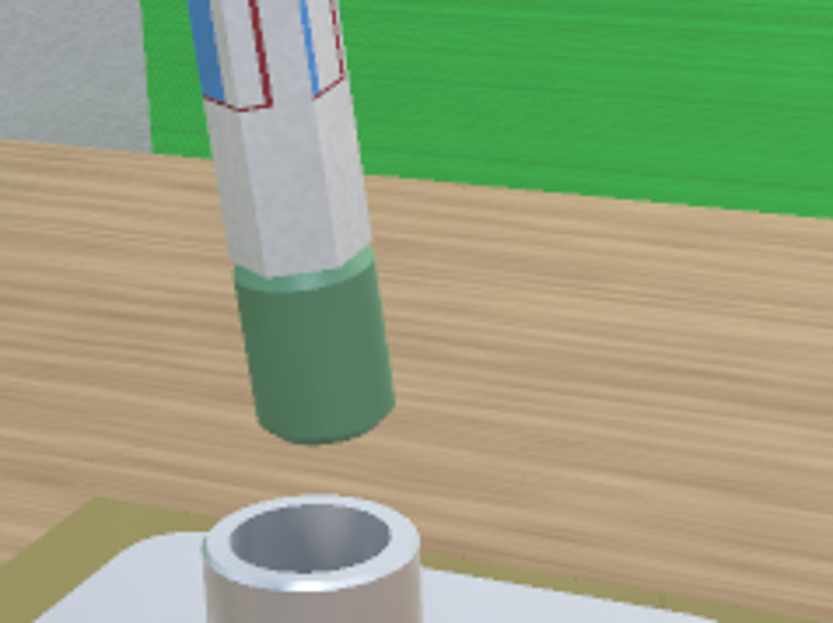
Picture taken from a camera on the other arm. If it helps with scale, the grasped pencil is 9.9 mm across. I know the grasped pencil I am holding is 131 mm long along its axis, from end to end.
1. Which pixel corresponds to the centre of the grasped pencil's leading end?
[327, 420]
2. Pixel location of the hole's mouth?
[309, 537]
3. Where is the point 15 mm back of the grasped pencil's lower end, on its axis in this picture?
[297, 224]
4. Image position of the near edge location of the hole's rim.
[311, 573]
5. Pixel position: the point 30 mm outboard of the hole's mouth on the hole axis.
[284, 134]
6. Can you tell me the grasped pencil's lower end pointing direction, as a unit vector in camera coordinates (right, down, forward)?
[0.18, 0.93, 0.33]
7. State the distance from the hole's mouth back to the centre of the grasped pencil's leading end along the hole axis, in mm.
8.1
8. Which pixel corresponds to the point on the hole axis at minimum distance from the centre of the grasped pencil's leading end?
[303, 432]
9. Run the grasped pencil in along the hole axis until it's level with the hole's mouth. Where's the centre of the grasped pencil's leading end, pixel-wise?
[333, 525]
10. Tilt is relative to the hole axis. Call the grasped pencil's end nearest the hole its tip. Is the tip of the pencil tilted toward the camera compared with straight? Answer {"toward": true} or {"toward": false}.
{"toward": false}
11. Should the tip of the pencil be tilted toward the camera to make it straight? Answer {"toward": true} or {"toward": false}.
{"toward": true}
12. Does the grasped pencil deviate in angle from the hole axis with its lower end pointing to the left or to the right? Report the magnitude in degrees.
5° right
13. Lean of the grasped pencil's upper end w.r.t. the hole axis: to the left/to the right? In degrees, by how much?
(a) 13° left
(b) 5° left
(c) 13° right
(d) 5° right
b
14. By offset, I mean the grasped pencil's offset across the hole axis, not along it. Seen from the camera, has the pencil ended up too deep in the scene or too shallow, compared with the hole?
Too deep
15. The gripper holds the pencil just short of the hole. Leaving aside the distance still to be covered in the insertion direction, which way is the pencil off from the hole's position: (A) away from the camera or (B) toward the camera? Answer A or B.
A
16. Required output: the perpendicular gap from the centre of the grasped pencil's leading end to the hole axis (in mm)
2.6
